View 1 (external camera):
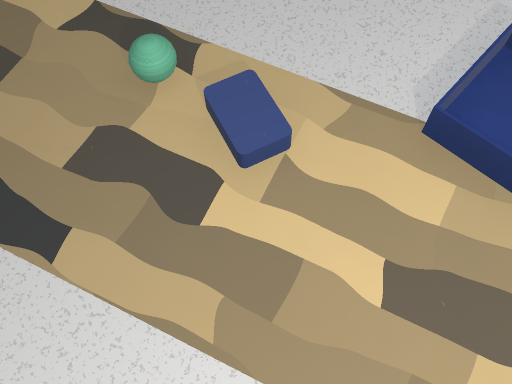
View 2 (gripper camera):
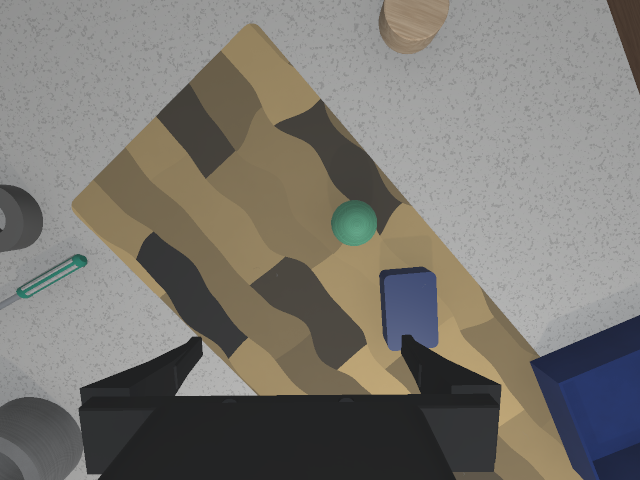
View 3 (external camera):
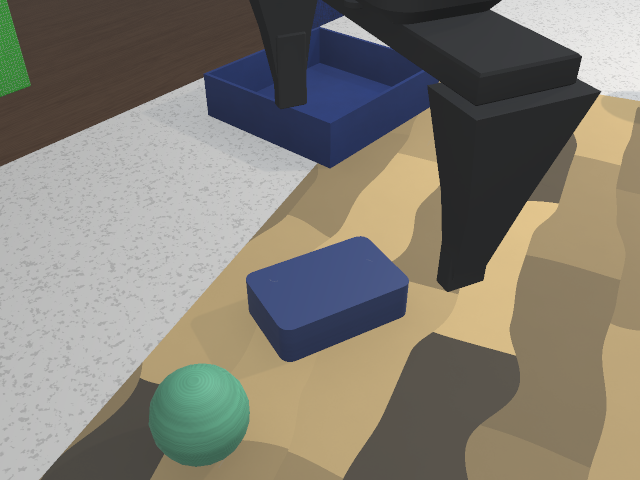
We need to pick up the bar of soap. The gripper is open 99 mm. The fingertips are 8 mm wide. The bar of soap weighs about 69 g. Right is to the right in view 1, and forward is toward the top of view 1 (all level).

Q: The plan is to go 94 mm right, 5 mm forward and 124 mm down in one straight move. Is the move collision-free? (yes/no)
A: yes
